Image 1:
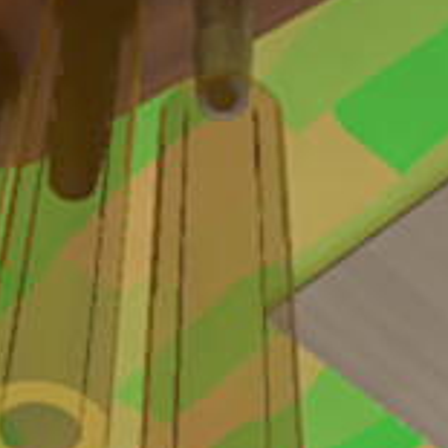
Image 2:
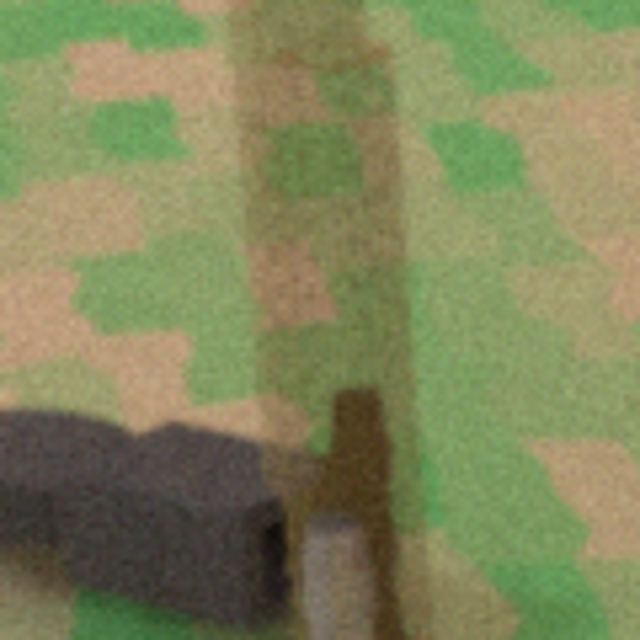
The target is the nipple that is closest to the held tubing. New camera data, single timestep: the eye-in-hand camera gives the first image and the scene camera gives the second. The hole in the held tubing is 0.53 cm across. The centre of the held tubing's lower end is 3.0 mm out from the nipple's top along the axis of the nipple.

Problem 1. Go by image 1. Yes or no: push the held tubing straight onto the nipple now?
Yes. It's lined up and straight, so slide it straight on.
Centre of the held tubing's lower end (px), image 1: (221, 122)
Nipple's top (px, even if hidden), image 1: (222, 98)
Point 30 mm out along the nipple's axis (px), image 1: (222, 398)
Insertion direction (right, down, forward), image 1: [0.00, -0.71, 0.70]
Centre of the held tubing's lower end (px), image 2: (332, 482)
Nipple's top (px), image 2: (333, 525)
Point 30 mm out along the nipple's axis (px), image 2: (300, 94)
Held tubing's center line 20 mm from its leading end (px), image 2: (310, 196)
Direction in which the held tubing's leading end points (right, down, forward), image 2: [0.09, 0.96, 0.26]
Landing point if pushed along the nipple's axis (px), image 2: (335, 524)
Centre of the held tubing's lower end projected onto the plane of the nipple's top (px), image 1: (221, 98)
